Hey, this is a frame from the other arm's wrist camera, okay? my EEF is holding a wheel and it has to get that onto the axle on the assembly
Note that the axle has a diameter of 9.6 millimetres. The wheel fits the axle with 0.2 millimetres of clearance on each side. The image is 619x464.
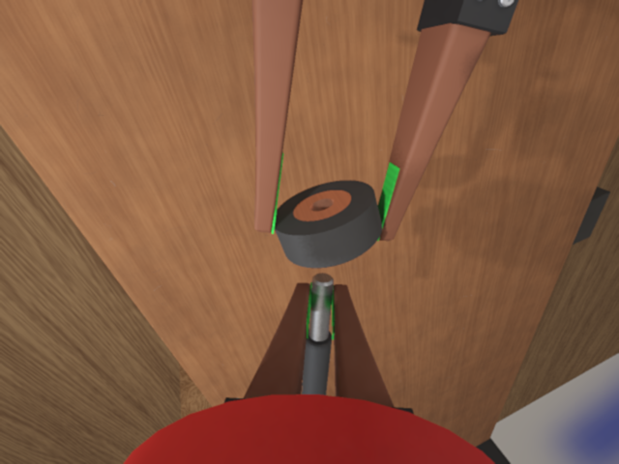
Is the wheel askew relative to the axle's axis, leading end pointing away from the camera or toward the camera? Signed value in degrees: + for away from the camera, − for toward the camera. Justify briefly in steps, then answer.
Leading end at (332, 236)
10 mm back along its center line: (325, 216)
If it were straight, that would be at (334, 215)
The difference has a component of 0.9 px toward the camera
At about 1.0 px/mm, that's 0.9 / 1.0 = 0.9 mm
Its tail end leans asin(0.9 / 10) = 5° that way, so its leading end points away from the camera
Answer: 5
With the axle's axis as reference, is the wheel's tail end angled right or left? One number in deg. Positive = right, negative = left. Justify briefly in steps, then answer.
Leading end at (332, 236)
10 mm back along its center line: (325, 216)
If it were straight, that would be at (334, 215)
The difference has a component of 8.1 px left
At about 2.44 px/mm, that's 8.1 / 2.44 = 3.3 mm
Its tail end leans asin(3.3 / 10) = 19° that way, so its leading end points right
Answer: -19
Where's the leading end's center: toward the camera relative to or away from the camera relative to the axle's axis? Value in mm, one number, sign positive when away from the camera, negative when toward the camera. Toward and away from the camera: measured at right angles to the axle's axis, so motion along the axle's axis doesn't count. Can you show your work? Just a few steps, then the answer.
Leading end at (332, 236), axle at (323, 277)
Gap along the axis ≈ 18.7 mm
Pushed straight on, it lands at (328, 273)
Its miss has a component of 5.1 px away from the camera
Scale that way ≈ 1.29 px/mm
Offset = 5.1 / 1.29 = 4.0 mm
Answer: 4.0
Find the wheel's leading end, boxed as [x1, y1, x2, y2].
[284, 210, 382, 269]
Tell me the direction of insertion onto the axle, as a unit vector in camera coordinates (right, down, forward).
[-0.05, 0.89, 0.45]
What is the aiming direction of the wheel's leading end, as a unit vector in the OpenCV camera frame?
[0.29, 0.82, 0.49]
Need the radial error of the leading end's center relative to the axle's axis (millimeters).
4.6 mm
